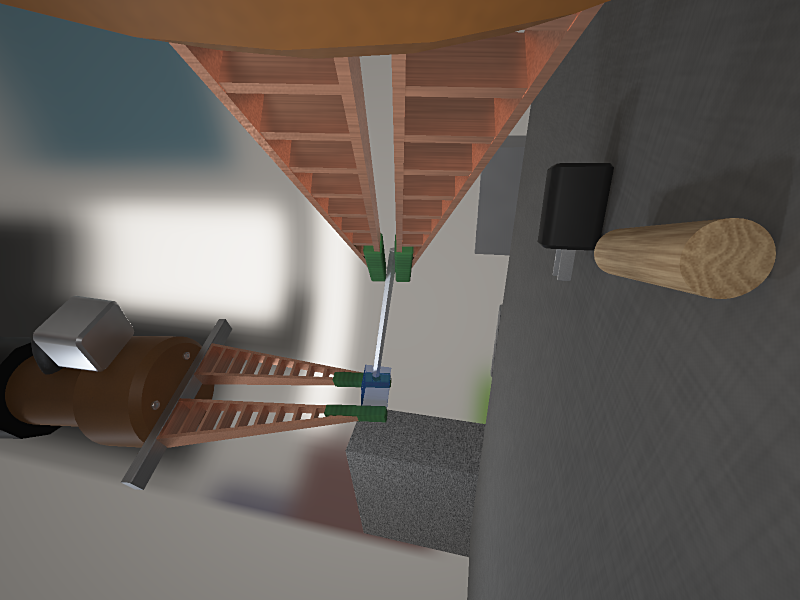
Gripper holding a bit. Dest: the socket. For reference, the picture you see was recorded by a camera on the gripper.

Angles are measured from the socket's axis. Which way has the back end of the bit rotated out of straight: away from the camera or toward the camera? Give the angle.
Away from the camera, 11.6°
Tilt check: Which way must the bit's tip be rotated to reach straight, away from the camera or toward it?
The tip must be rotated 11.6° away from the camera.
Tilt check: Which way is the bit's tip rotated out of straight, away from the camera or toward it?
The tip is rotated 11.6° toward the camera.
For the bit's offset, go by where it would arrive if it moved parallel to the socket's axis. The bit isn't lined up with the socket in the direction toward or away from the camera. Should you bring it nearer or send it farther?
Nearer
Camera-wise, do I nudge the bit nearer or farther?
nearer
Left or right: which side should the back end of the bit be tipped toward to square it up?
Left
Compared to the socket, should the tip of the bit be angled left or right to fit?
Right.
